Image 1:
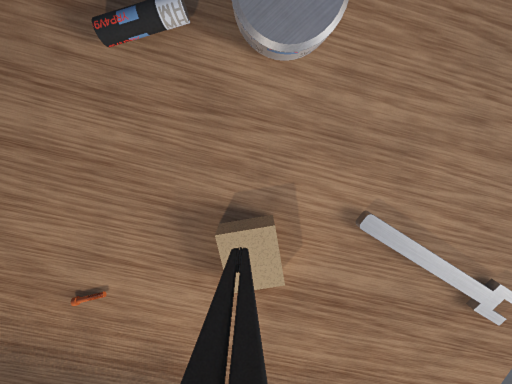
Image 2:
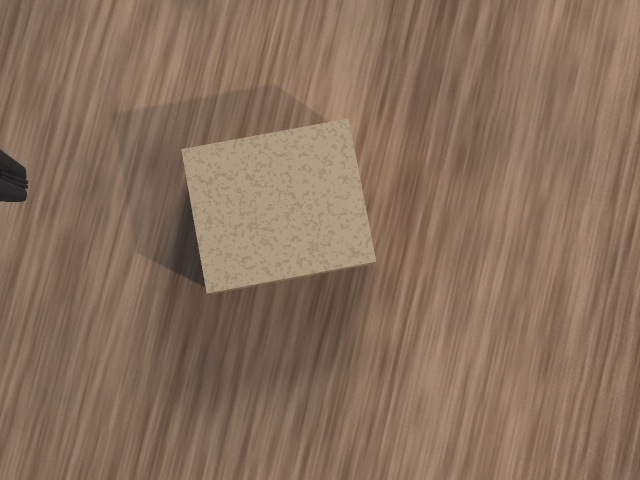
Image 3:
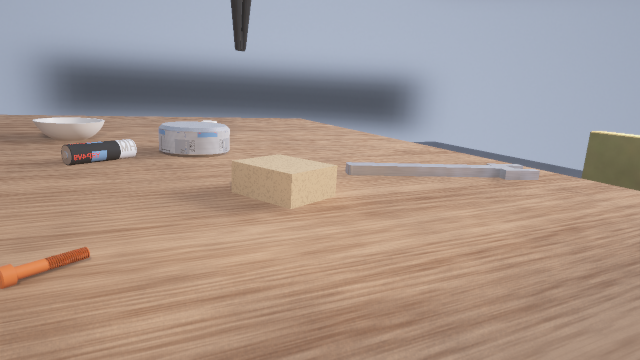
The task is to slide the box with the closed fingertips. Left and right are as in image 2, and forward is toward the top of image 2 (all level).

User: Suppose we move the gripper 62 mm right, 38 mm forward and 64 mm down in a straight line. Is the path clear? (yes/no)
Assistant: yes
